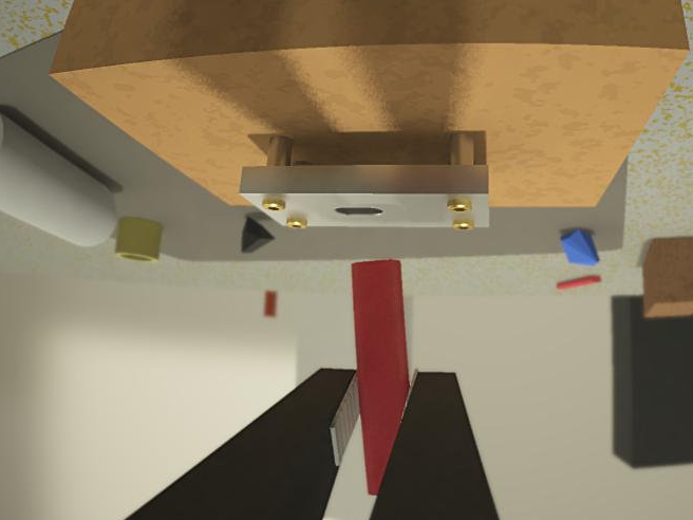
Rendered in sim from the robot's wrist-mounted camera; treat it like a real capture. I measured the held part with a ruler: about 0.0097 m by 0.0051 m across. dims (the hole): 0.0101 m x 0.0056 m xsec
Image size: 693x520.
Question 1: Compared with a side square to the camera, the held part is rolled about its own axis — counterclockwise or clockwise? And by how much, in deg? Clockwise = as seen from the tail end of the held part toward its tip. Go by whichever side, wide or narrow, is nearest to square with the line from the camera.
Counterclockwise, 10°
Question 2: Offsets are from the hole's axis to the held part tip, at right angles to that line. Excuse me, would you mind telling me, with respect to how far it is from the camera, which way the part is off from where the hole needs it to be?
Too near the camera
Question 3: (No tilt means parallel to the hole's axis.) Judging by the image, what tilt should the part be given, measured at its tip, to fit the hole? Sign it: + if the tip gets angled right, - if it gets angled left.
5°
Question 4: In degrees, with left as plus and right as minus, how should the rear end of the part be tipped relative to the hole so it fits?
+5°
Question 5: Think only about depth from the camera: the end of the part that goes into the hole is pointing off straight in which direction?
Away from the camera
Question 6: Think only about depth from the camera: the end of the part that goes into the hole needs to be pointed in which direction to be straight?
Toward the camera
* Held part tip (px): (375, 263)
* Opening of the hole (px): (359, 211)
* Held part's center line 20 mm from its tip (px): (382, 368)
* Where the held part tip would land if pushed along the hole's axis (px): (379, 203)
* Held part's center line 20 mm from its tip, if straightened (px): (372, 369)
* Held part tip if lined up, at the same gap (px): (355, 268)
